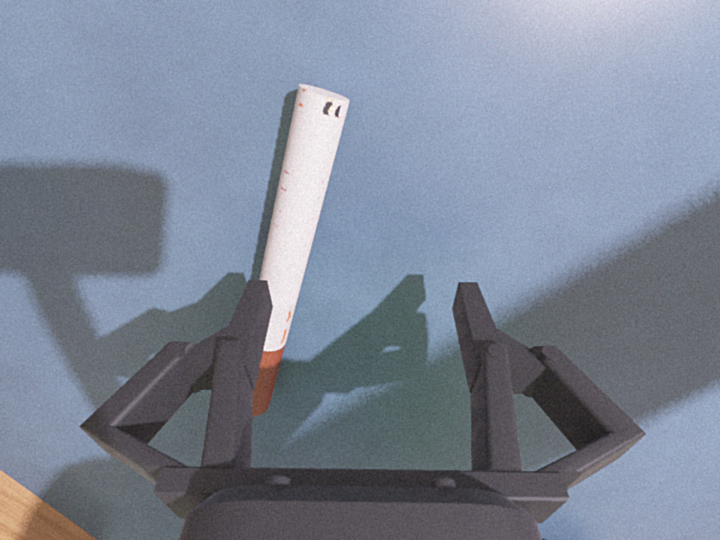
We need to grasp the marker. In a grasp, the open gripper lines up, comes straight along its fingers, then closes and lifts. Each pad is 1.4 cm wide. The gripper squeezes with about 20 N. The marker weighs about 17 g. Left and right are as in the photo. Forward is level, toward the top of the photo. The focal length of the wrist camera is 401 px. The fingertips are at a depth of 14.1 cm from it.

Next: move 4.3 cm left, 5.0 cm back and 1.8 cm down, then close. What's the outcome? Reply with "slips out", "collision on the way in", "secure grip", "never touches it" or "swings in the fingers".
secure grip
